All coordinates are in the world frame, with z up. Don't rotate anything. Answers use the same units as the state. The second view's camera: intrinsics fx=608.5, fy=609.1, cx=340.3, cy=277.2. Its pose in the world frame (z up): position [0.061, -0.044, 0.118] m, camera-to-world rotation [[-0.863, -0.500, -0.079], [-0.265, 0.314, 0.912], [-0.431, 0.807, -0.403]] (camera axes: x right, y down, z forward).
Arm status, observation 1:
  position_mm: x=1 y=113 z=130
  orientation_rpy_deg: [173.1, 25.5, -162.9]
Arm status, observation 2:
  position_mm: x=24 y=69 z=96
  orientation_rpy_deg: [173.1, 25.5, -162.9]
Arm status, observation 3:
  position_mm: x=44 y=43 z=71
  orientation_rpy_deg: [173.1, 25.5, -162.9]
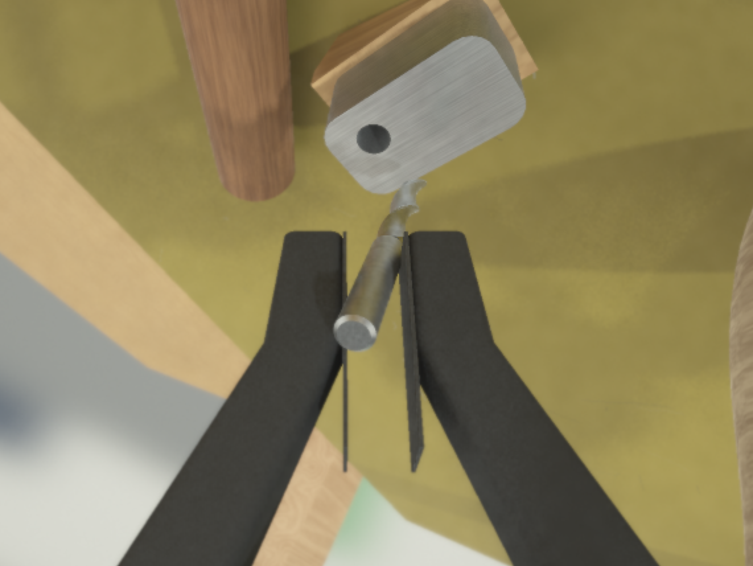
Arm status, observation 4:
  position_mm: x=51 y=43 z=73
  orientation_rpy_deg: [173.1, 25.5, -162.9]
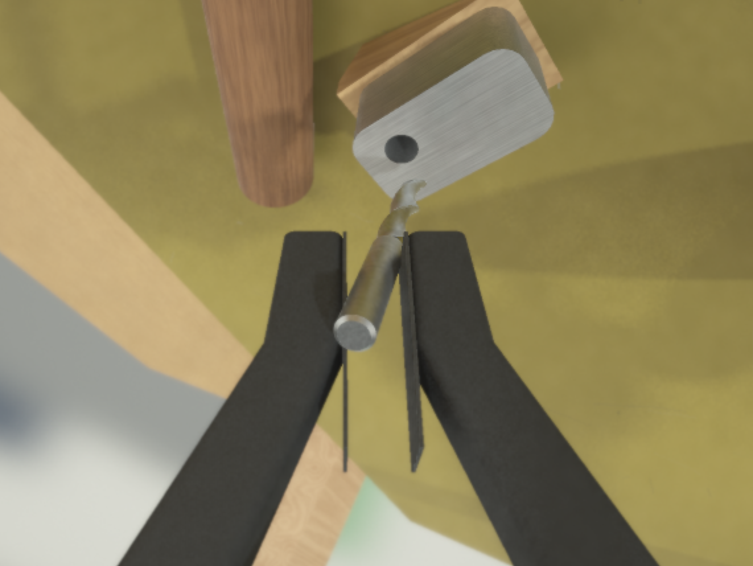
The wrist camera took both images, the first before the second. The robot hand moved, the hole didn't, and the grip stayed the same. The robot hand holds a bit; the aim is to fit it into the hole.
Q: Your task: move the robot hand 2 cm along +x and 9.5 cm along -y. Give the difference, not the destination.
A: x=20 y=-95 z=0
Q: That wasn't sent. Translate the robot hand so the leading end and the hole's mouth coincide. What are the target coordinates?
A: x=57 y=47 z=64
